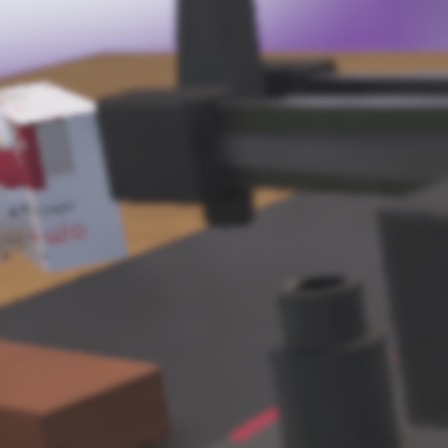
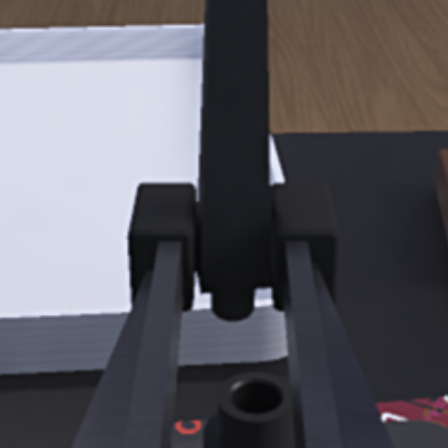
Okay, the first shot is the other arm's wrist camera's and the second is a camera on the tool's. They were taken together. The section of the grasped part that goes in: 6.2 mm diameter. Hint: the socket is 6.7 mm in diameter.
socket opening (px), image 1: [318, 282]
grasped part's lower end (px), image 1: [229, 221]
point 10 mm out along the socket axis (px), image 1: [305, 200]
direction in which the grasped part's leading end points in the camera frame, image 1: [-0.03, 0.94, 0.34]
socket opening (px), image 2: [256, 395]
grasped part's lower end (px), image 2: [232, 307]
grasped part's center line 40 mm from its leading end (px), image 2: [235, 44]
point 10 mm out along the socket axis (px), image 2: [256, 334]
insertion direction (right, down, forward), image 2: [0.00, 0.89, 0.46]
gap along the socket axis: 7.9 mm
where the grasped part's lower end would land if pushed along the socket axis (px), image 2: [232, 353]
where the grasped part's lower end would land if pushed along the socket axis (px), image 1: [240, 285]

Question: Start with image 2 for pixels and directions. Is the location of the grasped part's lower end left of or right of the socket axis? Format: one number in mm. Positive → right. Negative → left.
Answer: -3.3

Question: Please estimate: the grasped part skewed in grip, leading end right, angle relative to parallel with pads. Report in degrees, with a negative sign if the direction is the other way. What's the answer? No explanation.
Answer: -0.5

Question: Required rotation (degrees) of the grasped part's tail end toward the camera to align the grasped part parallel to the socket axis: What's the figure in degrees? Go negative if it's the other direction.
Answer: -6.7

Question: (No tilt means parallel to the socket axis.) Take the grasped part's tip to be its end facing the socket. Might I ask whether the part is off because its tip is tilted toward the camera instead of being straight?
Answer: No

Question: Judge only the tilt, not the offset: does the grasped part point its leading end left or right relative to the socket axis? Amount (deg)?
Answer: left, 0.6°

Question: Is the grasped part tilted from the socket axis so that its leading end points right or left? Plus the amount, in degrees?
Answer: left, 0.6°

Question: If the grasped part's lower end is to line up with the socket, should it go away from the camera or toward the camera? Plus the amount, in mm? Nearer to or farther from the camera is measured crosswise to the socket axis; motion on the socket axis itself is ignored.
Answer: toward, 9.3 mm

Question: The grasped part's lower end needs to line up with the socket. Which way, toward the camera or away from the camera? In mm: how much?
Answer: toward, 9.3 mm
